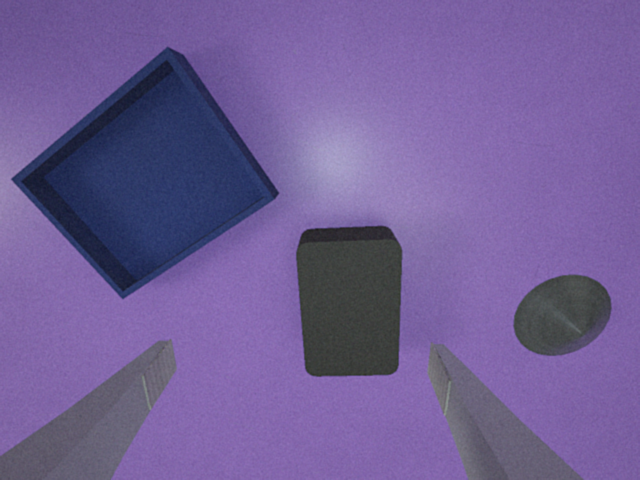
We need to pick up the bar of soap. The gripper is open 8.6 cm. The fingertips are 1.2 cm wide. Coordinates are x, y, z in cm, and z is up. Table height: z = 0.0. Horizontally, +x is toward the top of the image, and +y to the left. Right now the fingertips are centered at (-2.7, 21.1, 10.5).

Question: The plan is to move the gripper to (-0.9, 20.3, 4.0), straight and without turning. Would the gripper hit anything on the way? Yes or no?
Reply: No

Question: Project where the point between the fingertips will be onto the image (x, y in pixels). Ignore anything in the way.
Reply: (326, 243)

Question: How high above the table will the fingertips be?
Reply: 4.0 cm

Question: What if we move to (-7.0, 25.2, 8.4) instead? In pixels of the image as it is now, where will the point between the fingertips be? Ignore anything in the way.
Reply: (214, 402)

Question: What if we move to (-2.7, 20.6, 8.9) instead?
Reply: (318, 328)

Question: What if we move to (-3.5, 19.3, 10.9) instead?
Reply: (352, 383)

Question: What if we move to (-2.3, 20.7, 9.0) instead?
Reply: (315, 320)
